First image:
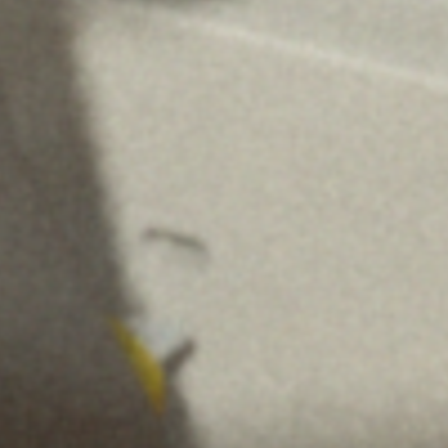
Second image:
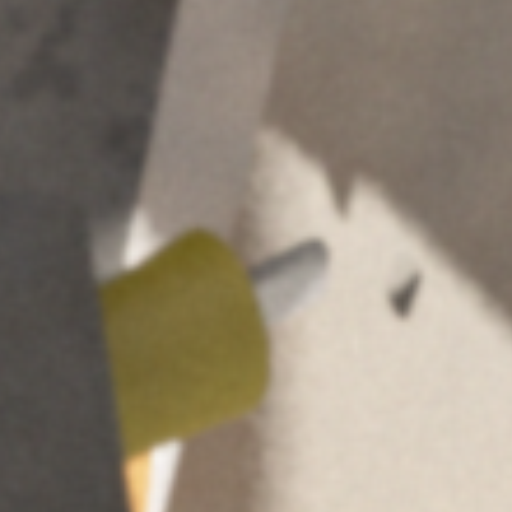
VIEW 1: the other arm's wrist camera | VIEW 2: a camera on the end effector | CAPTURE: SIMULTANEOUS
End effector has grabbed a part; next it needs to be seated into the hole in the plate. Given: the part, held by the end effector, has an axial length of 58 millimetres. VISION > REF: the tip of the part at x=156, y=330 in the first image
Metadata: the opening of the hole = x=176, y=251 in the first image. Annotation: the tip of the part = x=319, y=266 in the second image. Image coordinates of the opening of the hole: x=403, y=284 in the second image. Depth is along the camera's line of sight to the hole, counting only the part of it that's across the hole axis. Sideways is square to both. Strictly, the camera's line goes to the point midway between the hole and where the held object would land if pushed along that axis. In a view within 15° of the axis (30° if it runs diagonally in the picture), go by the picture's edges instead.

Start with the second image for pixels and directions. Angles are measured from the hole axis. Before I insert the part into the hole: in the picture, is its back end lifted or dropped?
Dropped
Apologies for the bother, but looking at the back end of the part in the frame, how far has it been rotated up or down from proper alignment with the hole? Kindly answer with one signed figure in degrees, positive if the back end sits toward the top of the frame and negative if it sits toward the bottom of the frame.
-9°
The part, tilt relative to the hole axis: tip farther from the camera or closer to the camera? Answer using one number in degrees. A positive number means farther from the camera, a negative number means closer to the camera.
+5
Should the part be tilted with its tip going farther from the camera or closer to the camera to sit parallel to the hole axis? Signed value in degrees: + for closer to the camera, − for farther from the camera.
+5
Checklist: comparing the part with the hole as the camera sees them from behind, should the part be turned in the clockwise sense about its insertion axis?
Yes
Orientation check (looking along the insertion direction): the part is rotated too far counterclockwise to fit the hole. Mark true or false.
True
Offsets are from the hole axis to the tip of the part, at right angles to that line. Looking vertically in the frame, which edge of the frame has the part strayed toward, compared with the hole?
The top edge
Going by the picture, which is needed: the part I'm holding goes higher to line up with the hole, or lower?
lower
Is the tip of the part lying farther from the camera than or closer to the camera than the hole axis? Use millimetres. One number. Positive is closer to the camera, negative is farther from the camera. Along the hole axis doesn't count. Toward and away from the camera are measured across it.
-3
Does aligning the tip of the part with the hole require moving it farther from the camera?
no
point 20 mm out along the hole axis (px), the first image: x=1, y=397
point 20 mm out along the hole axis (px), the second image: x=157, y=352
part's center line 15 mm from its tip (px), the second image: x=158, y=350
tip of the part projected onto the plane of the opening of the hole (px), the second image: x=369, y=253
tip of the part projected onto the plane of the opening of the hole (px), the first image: x=191, y=299
